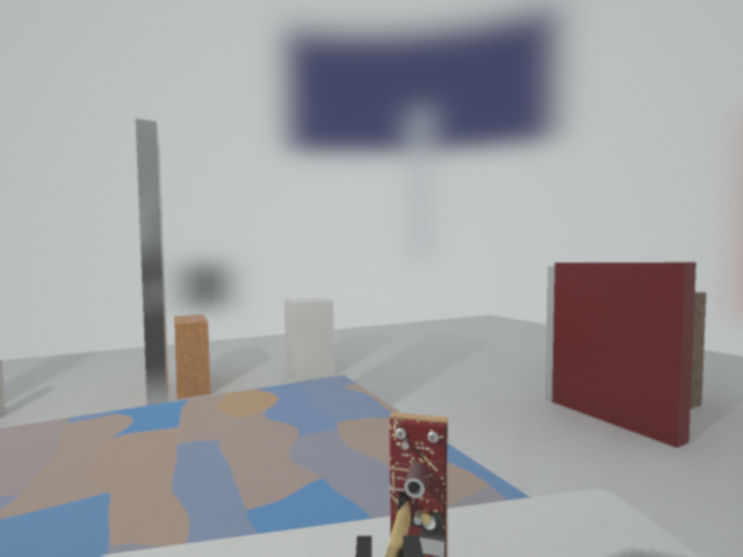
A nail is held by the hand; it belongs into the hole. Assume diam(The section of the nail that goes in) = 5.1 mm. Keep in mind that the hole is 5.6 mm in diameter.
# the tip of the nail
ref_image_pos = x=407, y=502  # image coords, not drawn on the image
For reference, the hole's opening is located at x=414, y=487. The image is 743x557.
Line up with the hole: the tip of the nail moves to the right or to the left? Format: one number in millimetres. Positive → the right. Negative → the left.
+1
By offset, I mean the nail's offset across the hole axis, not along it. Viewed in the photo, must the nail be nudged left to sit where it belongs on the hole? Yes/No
No
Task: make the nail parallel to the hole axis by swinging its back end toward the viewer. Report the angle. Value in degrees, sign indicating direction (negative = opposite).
+2
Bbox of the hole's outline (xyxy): [407, 481, 421, 494]
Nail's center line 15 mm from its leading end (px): x=400, y=530
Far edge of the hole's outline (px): x=412, y=494
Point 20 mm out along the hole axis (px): x=406, y=519
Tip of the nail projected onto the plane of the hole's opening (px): x=411, y=485
